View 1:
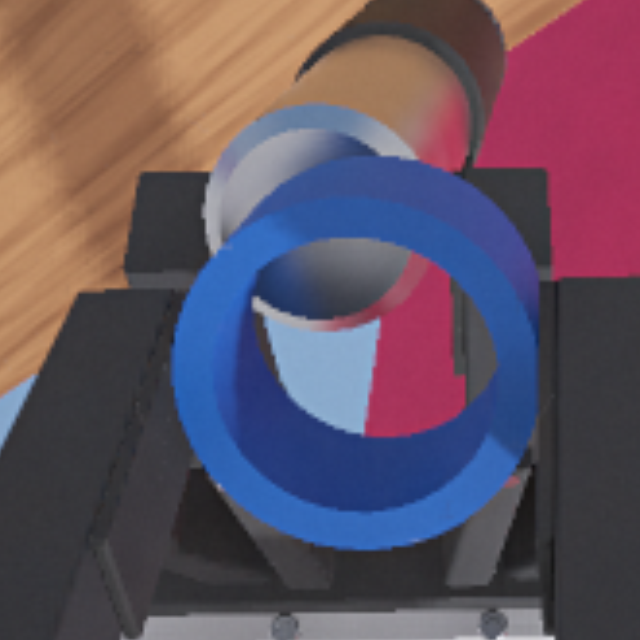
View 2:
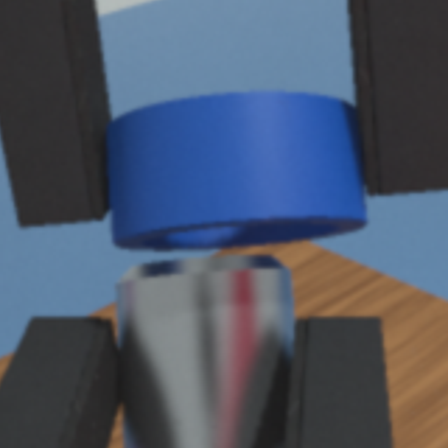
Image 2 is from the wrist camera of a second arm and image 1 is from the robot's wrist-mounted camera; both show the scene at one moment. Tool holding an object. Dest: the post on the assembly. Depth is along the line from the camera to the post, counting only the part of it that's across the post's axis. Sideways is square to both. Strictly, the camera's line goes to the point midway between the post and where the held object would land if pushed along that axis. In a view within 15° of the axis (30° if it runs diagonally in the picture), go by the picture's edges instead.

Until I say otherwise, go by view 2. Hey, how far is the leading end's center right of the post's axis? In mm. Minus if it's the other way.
+5.1
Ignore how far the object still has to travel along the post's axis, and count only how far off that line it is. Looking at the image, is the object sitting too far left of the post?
No
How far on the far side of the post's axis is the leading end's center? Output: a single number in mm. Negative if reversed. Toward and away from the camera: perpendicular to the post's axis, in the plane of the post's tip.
-9.0
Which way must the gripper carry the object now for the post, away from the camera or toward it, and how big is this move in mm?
Away from the camera, 9.0 mm.
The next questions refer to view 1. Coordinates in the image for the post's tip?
(316, 225)
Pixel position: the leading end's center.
(380, 315)
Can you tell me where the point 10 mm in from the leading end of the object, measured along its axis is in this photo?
(363, 356)
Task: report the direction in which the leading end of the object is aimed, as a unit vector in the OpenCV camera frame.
[0.06, -0.17, 0.98]
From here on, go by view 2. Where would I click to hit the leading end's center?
(241, 236)
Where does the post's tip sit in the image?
(202, 262)
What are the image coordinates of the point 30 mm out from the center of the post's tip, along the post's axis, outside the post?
(188, 46)
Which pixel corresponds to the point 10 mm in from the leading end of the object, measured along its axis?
(235, 158)
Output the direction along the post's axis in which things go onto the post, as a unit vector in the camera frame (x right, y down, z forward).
[0.08, 0.98, -0.19]
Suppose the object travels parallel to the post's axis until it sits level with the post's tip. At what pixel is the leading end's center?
(242, 254)
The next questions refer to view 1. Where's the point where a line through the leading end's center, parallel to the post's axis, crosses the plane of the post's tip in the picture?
(383, 307)
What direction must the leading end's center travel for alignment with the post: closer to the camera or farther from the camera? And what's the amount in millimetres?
Closer, 4.3 mm
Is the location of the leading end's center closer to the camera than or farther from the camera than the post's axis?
Farther
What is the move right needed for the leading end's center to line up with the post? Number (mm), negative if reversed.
-9.5
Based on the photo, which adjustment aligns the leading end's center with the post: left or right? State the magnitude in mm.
Left, 9.5 mm
